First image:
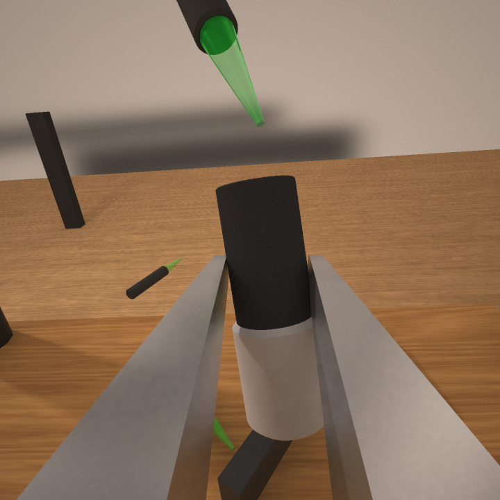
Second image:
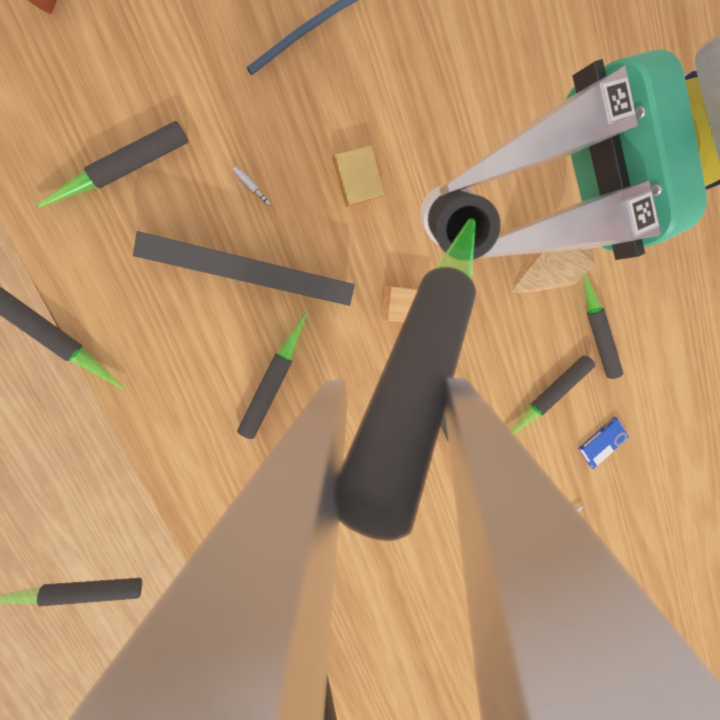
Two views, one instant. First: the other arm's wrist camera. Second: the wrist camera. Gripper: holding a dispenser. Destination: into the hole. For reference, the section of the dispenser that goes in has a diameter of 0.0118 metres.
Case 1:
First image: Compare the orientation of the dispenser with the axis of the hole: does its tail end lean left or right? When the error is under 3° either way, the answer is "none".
Left
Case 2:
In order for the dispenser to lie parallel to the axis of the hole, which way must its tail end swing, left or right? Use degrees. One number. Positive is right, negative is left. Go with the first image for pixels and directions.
+14
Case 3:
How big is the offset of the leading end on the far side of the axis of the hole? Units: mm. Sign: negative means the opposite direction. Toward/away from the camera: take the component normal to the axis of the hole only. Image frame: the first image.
+0.3
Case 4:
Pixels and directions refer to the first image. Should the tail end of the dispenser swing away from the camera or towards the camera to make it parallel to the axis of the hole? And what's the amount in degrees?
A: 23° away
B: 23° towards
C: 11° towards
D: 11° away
B
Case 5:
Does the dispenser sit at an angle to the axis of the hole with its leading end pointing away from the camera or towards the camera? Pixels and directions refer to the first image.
Towards
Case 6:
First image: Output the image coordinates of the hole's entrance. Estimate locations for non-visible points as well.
(254, 183)
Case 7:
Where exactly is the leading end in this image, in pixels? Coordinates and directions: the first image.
(260, 124)
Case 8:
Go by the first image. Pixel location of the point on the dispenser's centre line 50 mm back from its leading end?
(206, 12)
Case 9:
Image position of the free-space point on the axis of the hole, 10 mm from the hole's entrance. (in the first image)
(249, 148)
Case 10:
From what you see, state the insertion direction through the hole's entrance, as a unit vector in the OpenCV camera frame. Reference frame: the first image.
[0.15, 0.99, 0.08]
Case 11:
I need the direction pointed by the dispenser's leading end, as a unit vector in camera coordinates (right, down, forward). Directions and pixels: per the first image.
[0.35, 0.88, -0.32]
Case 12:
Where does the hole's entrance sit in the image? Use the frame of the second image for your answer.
(468, 228)
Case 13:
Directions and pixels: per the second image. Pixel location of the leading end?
(471, 222)
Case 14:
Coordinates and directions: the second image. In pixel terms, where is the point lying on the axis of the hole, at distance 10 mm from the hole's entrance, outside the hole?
(472, 231)
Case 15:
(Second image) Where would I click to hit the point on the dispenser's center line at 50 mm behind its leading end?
(439, 315)
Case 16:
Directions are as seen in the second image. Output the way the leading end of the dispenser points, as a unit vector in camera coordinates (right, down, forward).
[0.33, -0.67, 0.67]
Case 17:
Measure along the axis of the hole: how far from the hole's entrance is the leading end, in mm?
16.2 mm
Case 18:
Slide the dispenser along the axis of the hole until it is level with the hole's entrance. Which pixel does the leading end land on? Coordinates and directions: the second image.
(464, 217)
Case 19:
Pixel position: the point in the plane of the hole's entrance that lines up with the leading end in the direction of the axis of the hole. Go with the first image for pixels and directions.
(269, 181)
